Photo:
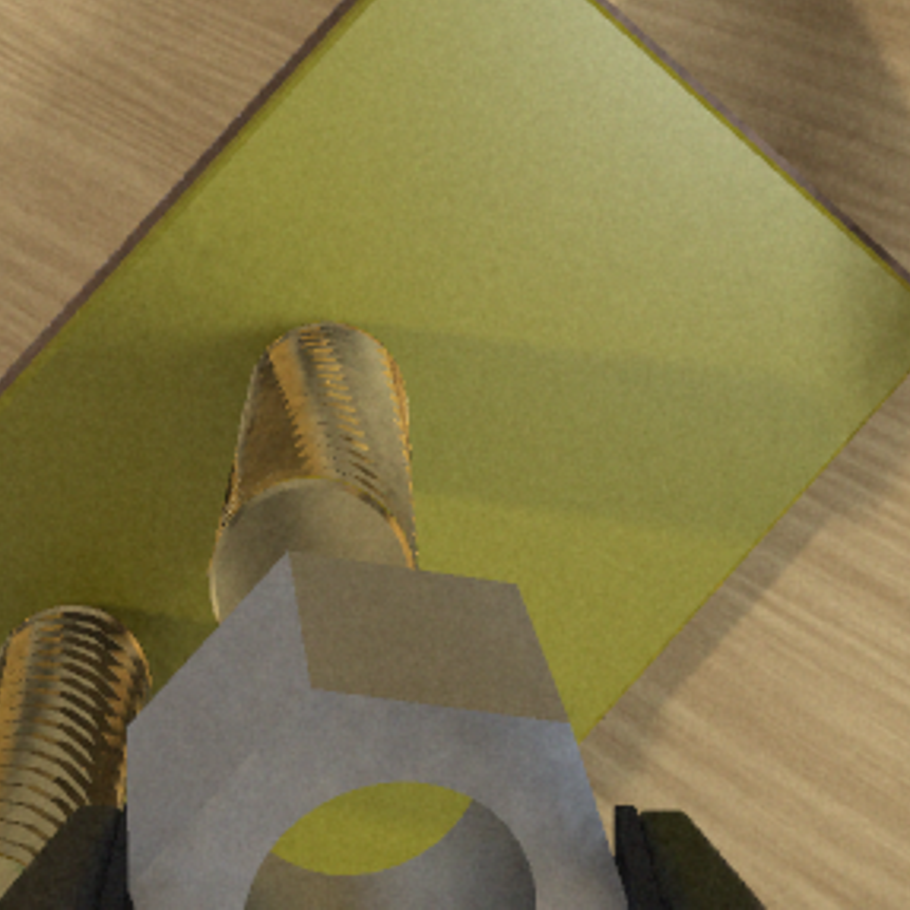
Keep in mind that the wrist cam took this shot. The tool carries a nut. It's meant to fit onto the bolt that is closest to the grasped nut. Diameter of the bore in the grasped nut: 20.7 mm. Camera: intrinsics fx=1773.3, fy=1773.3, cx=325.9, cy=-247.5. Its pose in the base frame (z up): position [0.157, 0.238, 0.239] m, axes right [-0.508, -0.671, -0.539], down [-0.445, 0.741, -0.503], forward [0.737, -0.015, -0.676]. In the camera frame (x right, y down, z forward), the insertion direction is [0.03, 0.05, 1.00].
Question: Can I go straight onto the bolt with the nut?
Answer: Not yet. Tilt the nut's tail end 9° left and 9° towards the camera, pivoting on its leading end. Move the nut 5 mm left and 3 mm towards the camera. Then push it straight on.
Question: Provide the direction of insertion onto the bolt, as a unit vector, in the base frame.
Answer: [0.70, 0.00, -0.71]
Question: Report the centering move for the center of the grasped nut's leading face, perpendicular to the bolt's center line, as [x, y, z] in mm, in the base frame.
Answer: [3.7, 0.9, 3.6]
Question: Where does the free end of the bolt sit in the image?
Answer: [312, 585]
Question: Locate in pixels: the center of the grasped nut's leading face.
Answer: [358, 754]
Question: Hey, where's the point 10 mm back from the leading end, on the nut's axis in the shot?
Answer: [376, 846]
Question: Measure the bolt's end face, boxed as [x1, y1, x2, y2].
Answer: [215, 486, 409, 684]
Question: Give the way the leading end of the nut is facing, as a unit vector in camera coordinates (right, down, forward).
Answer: [-0.12, -0.12, 0.99]
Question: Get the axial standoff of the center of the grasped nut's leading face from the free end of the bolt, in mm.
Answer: 25
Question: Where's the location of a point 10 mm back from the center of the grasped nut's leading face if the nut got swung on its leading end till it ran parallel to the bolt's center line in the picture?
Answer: [356, 825]
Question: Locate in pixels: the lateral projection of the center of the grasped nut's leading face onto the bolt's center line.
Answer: [301, 717]
